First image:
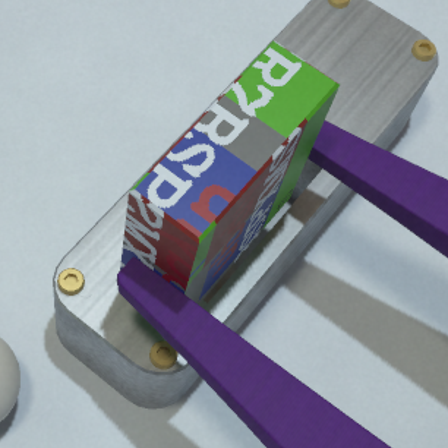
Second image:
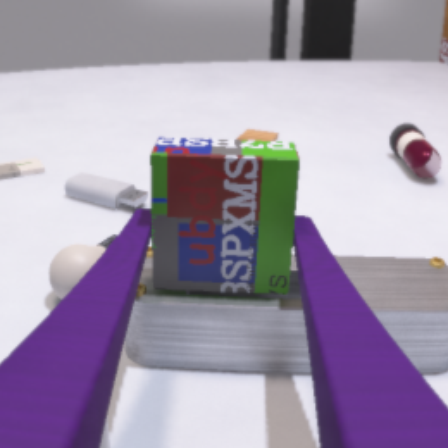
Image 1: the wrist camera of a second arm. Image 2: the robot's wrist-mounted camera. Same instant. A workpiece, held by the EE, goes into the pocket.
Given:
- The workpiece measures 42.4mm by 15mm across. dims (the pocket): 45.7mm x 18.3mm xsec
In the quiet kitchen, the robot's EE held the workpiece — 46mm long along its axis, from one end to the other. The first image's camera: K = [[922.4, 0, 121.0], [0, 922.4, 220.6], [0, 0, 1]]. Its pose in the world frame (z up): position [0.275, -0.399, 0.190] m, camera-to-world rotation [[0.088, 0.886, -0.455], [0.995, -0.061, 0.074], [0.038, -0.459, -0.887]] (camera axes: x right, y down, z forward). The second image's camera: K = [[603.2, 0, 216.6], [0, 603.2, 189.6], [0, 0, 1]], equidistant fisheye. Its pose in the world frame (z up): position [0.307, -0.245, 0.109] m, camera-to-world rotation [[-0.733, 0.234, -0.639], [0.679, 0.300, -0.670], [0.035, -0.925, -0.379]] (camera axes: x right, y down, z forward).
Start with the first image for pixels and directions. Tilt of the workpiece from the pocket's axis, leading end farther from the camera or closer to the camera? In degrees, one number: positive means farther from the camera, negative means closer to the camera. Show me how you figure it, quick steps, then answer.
If it were straight, the workpiece would be seen about 27° from end-on
It's seen about 26° from end-on
Its tail end leans 27 - 26 = 1° closer to the camera, so its leading end points farther from the camera
Answer: 1
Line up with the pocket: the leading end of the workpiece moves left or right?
Right
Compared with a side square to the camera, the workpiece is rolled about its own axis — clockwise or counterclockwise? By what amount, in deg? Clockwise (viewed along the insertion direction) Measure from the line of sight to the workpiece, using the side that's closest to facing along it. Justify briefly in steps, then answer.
Across its leading end, its midline runs from (181, 225) to (230, 263)
Square to the camera, that would run from (175, 235) to (236, 253)
So it's rolled about 22° clockwise
Answer: Clockwise, 22°
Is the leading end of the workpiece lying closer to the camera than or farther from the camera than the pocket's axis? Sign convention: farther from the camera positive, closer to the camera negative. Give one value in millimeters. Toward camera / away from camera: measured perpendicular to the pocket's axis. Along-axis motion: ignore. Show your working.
The first image: leading end at (205, 244), pocket at (236, 207)
The second image: leading end at (221, 280), pocket at (258, 282)
Let g be the gap along the axis, d the offset away from the first image's camera, and s the offset to the right in the first image
s ≈ -4.2 mm
In the first image it looks -9.7 mm out along the axis: 0.49 g + 0.87 d + 0.02 s = -9.7
In the second image it looks -0.3 mm out along the axis: 0.86 g + 0.23 d - 0.46 s = -0.3
Solving: g = 0.4 mm, d = -11.3 mm
Answer: -11.3
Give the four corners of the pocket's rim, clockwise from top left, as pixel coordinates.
(262, 120), (326, 164), (207, 303), (140, 252)
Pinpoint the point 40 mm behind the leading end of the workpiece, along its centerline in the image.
(234, 150)
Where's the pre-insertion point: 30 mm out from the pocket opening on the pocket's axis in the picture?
(259, 134)
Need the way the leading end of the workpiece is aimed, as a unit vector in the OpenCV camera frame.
[-0.05, 0.44, 0.89]
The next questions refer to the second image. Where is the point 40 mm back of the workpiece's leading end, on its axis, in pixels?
(225, 165)
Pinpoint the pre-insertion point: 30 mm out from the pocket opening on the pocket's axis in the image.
(264, 197)
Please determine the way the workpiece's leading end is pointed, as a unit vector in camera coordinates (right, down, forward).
[-0.03, 0.92, 0.39]
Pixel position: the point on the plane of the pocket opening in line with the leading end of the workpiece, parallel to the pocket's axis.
(221, 281)
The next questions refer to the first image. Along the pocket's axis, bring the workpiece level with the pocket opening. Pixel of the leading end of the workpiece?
(205, 245)
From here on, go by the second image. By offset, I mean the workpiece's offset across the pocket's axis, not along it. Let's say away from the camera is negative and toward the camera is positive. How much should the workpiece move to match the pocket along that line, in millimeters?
-0.8 mm
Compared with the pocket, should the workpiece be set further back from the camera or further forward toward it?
Further back
